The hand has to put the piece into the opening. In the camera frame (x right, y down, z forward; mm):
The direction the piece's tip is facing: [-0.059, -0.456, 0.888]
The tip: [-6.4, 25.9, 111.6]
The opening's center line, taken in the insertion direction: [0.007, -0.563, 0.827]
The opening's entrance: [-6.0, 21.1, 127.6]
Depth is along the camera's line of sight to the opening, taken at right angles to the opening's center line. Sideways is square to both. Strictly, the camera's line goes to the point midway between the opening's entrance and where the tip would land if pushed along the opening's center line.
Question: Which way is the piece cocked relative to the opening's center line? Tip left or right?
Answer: Left
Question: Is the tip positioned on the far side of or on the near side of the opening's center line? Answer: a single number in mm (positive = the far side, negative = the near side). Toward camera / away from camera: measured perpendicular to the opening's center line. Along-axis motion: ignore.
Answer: -5.0
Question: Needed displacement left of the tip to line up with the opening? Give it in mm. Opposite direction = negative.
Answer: -0.7
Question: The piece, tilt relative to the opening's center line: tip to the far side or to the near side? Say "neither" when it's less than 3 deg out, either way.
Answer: Far side
